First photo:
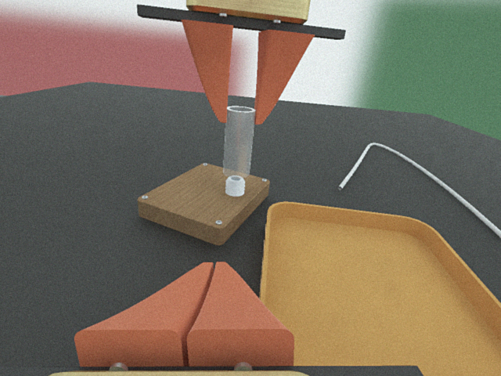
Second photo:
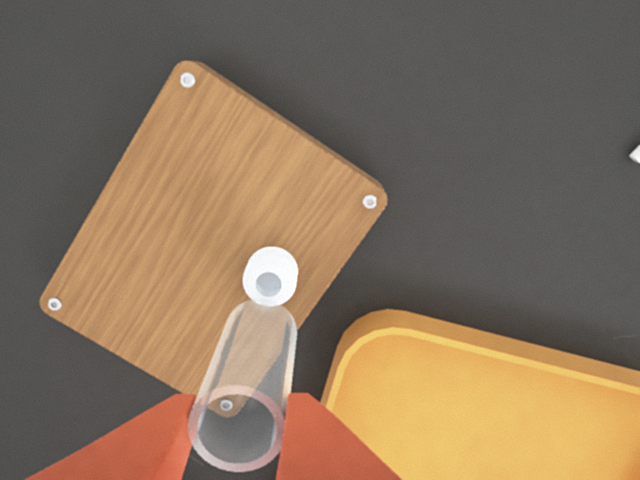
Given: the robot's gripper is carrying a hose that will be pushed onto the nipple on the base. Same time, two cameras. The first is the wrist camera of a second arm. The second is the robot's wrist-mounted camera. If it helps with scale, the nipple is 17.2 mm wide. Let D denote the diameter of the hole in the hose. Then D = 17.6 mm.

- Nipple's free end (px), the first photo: [235, 178]
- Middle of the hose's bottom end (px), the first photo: [236, 173]
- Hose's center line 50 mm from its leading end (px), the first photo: [240, 111]
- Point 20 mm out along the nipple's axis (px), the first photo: [237, 157]
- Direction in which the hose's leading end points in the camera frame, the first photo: [-0.09, 0.89, 0.44]
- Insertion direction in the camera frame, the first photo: [-0.09, 0.89, 0.44]
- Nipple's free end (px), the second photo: [268, 284]
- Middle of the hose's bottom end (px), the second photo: [261, 331]
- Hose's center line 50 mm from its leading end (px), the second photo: [238, 424]
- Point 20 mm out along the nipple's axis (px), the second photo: [262, 308]
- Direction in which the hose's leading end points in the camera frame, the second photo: [0.01, -0.26, 0.97]
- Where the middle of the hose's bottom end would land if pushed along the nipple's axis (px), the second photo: [264, 318]
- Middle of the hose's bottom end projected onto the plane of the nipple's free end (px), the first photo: [235, 184]
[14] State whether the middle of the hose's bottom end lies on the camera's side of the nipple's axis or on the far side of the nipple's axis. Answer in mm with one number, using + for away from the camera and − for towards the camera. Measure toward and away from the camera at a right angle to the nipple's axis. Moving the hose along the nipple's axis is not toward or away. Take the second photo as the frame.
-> +11.7
